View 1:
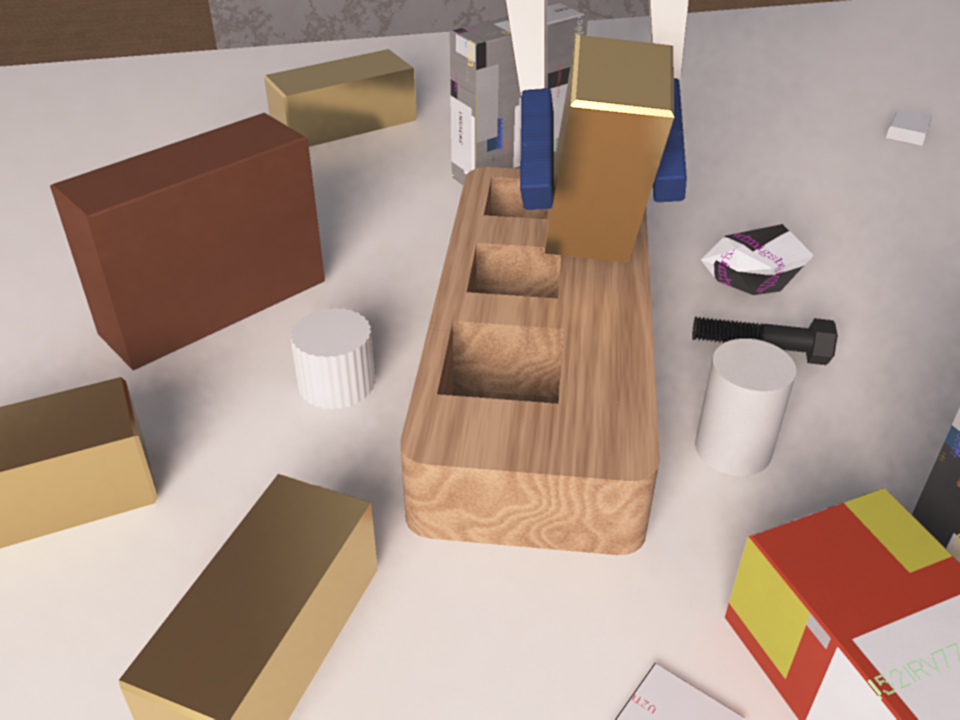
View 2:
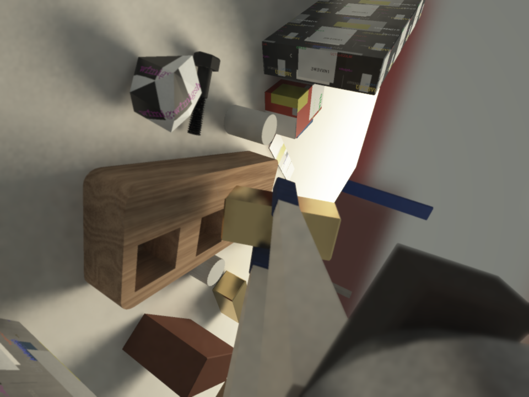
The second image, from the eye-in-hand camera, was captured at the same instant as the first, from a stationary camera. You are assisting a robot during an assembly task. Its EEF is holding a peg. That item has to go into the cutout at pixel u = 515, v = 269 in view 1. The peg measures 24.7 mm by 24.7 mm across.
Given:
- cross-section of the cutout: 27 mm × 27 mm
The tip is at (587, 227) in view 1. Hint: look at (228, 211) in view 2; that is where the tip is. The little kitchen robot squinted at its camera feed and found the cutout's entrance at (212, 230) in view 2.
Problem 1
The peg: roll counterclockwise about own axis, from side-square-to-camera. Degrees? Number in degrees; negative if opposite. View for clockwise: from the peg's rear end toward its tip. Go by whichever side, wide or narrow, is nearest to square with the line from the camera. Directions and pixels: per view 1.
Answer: +8

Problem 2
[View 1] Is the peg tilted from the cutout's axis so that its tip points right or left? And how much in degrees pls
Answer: 4° left

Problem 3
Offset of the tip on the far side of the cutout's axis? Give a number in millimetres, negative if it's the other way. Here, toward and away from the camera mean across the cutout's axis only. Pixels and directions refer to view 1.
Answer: +6.3

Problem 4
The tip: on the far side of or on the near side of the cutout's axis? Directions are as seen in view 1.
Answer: Far side

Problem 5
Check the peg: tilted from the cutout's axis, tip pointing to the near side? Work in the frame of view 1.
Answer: No

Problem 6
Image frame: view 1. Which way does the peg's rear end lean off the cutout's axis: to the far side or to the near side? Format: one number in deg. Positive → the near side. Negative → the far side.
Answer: +20

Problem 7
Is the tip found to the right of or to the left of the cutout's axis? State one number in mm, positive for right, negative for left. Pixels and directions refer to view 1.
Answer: +20.9

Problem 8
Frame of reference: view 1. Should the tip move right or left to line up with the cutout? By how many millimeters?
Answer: 20.9 mm left

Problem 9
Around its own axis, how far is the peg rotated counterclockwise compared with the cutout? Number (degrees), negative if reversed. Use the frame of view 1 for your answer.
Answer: +1
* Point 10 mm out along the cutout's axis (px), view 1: (516, 241)
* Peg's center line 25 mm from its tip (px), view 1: (601, 170)
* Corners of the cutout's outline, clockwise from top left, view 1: (476, 242), (561, 248), (557, 298), (466, 292)
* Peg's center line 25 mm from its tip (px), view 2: (270, 218)
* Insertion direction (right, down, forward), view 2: [-0.87, -0.34, 0.37]
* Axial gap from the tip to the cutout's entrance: 12.5 mm
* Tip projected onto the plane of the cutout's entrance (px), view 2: (210, 203)
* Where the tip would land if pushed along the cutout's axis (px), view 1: (584, 262)
